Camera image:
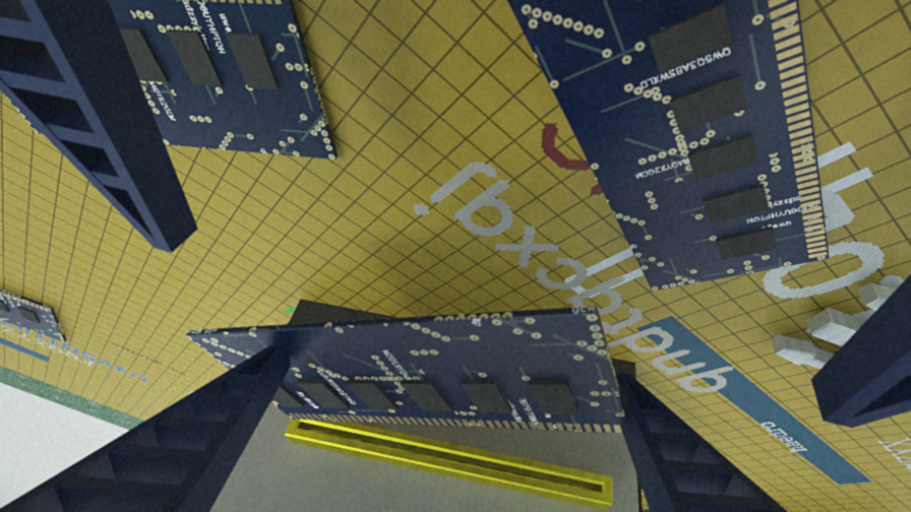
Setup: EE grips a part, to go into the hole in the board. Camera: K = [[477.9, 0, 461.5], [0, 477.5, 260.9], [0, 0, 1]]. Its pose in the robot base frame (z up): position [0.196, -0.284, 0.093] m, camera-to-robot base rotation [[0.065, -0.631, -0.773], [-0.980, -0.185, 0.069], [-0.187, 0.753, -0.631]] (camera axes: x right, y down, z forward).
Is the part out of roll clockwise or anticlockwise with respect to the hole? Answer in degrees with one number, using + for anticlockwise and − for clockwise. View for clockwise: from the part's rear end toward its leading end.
-1

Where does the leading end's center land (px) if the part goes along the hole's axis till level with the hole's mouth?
(436, 458)

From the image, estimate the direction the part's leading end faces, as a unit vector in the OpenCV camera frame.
[0.35, 0.67, 0.65]

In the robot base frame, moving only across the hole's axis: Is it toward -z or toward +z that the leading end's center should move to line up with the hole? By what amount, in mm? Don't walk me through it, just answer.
1.5 mm -z

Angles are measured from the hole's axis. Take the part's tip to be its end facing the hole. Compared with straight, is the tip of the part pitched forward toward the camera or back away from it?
The tip is pitched forward toward the camera.

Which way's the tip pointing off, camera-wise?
Toward the camera.

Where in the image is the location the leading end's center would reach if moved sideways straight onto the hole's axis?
(449, 419)

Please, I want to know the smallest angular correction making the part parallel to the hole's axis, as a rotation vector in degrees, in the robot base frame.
[0, -2, -24]

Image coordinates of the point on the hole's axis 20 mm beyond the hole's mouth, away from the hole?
(448, 430)

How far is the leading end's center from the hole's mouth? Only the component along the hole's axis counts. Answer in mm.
27.6 mm

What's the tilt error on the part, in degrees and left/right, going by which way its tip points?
23° right

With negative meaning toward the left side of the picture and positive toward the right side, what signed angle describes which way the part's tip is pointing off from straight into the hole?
+23°

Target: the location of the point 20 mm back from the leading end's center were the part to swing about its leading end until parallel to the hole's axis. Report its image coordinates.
(437, 387)

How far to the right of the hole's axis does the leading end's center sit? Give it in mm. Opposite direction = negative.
-3.0

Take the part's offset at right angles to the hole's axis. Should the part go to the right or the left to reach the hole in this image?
The right

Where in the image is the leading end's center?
(436, 422)

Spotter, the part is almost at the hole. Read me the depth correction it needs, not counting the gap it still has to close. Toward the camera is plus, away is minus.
-1.0 mm

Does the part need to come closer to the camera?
No.

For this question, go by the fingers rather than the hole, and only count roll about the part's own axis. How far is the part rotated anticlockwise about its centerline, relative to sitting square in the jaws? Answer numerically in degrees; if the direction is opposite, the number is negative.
-9

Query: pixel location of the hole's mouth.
(446, 455)

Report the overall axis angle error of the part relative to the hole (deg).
24
